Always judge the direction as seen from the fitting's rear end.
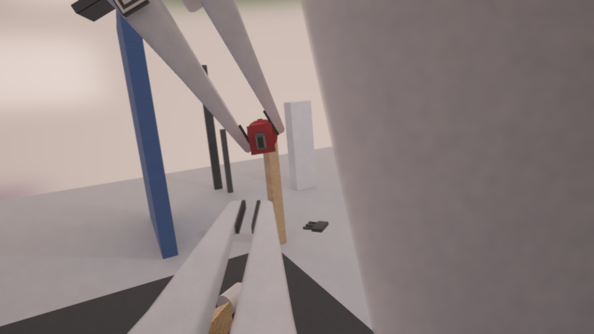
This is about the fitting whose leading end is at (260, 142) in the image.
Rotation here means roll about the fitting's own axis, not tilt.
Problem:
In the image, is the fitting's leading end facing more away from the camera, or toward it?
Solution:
toward
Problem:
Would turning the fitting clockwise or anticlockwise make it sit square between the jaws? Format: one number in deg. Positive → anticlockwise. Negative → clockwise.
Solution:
-22
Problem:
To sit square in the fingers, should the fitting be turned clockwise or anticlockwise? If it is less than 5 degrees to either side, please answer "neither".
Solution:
clockwise
